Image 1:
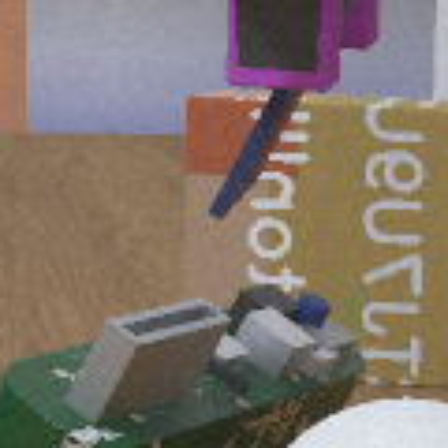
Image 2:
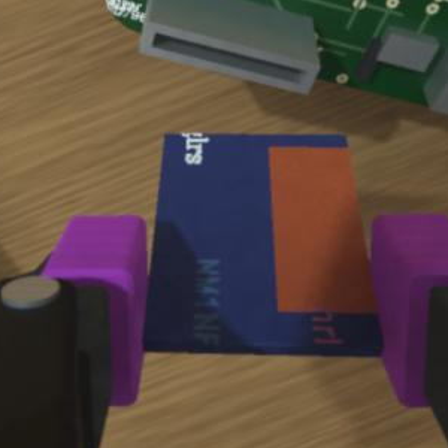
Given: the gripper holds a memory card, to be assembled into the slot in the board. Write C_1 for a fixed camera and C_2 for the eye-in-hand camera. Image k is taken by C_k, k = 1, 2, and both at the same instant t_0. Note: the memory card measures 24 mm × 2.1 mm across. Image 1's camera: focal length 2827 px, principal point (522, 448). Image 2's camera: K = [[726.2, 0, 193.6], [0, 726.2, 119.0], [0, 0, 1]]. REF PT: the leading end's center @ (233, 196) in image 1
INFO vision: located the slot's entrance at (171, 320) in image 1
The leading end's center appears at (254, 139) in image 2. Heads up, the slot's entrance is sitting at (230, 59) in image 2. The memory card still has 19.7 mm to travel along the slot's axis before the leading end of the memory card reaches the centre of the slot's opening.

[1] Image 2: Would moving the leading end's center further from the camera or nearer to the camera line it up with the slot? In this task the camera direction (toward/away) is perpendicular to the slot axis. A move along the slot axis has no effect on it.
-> Further
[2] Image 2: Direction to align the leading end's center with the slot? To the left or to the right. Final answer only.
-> Left
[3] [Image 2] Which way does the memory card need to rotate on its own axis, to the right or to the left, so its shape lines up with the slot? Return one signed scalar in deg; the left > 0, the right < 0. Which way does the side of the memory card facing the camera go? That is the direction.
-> -17
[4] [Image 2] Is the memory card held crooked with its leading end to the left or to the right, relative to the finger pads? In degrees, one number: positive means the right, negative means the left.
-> +1
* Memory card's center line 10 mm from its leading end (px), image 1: (265, 136)
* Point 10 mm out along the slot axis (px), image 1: (202, 262)
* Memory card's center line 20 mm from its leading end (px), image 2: (258, 256)
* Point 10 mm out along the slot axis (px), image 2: (229, 99)
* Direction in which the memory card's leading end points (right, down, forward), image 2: [0.04, -0.64, 0.77]
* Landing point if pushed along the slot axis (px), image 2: (251, 54)
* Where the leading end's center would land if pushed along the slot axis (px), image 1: (171, 310)
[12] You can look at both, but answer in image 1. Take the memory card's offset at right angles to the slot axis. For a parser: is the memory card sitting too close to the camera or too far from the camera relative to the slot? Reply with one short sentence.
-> It is too far from the camera.
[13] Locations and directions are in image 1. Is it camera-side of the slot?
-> No.
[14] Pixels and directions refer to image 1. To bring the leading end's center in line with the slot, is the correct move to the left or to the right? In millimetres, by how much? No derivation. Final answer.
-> 0.7 mm right
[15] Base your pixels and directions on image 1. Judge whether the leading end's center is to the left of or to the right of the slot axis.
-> Left
